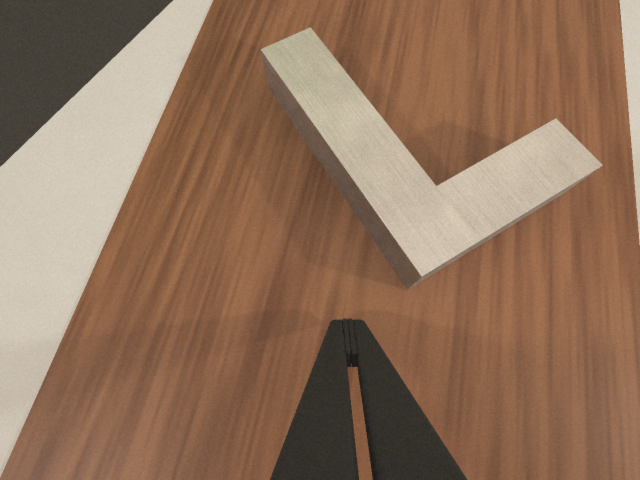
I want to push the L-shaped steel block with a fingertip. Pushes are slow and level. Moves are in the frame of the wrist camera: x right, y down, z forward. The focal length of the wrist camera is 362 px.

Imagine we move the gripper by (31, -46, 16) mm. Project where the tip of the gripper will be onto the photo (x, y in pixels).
(415, 210)

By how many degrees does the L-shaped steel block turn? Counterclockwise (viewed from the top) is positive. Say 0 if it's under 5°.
16
